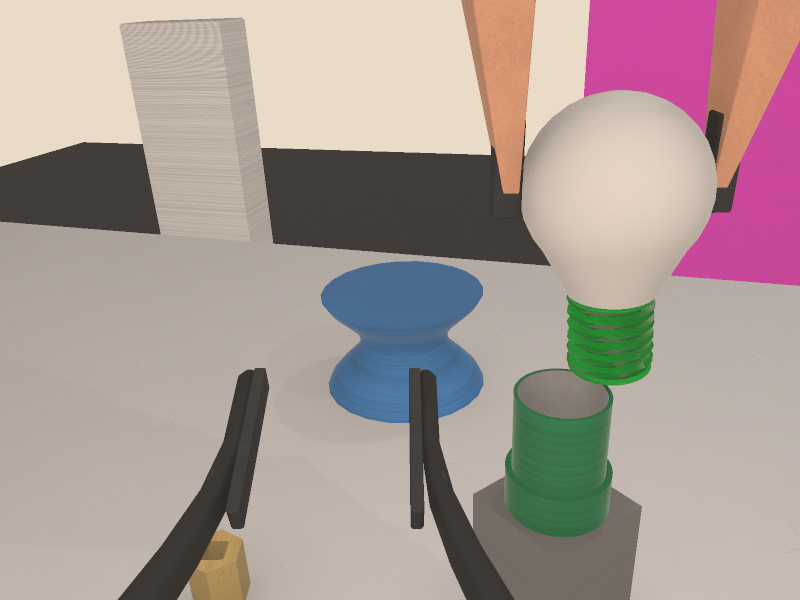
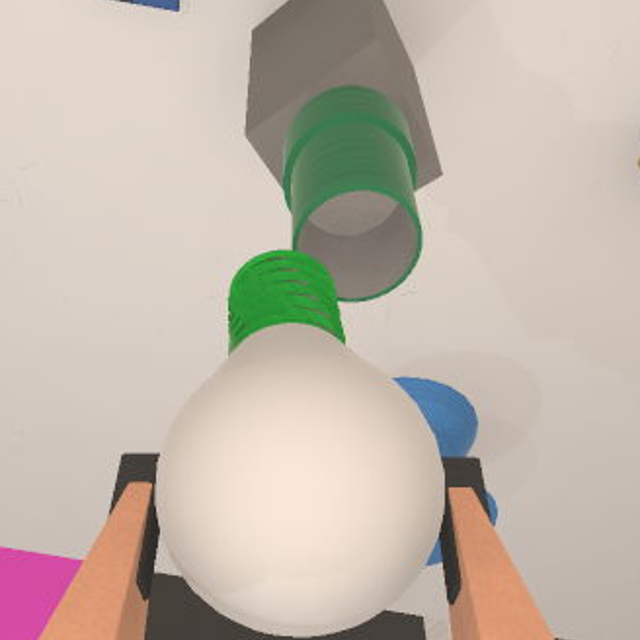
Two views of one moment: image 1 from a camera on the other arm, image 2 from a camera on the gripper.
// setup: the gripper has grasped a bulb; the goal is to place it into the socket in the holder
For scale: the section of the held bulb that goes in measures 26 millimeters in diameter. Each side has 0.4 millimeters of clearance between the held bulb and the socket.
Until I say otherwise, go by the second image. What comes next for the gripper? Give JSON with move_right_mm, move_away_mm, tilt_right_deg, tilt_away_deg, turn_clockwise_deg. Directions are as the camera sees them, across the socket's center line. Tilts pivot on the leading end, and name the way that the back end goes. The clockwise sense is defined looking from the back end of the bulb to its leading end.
{"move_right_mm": 17.7, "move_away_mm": -9.2, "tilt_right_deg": -3, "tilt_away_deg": 0, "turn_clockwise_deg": 0}
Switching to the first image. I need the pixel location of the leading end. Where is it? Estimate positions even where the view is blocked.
(608, 365)
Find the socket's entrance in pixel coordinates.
(562, 393)
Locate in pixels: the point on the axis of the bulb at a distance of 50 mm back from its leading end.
(613, 212)
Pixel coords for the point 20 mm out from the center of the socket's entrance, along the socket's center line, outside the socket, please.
(566, 334)
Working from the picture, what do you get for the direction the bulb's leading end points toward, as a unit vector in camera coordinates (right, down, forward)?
[0.10, 0.90, 0.43]
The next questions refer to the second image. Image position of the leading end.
(281, 295)
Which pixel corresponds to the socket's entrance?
(356, 248)
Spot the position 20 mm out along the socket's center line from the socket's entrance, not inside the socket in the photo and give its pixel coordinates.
(363, 306)
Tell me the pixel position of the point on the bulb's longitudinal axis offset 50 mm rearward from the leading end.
(296, 460)
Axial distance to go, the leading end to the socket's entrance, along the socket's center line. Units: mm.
2.5 mm
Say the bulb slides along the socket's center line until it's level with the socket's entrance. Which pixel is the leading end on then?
(281, 288)
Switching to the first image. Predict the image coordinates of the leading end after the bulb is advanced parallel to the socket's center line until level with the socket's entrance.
(607, 372)
